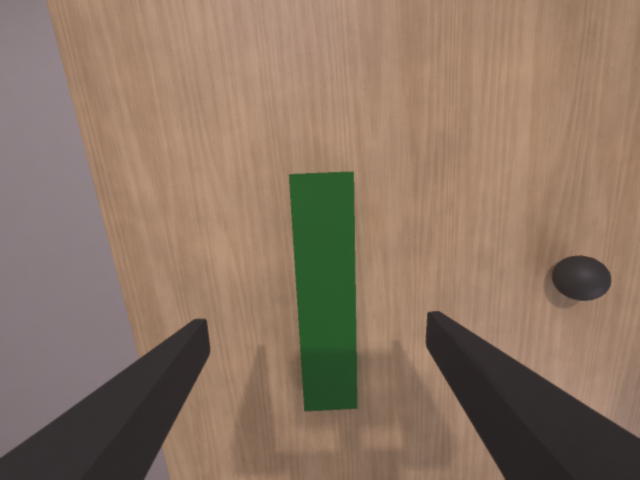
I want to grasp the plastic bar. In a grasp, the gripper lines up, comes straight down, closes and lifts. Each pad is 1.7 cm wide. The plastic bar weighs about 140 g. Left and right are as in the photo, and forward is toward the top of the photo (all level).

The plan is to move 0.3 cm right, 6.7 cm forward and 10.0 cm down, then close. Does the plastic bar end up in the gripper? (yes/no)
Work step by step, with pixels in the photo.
Open fingertips: (253, 170) and (386, 167)
Their height above the table: 0.3 cm
Way in: clear.
The fingers overlap it by 1.8 cm from their tips.
Width at the pads: 4.1 cm
Once gripped, the pads press on it head-on.
Weight: about 140 g
Center of mass: (326, 297), 9.0 cm horizontally from the middle of where it's gripped
The pads can hold that.
Answer: yes

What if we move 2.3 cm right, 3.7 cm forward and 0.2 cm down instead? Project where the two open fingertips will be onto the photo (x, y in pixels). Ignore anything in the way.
(259, 250) and (487, 243)
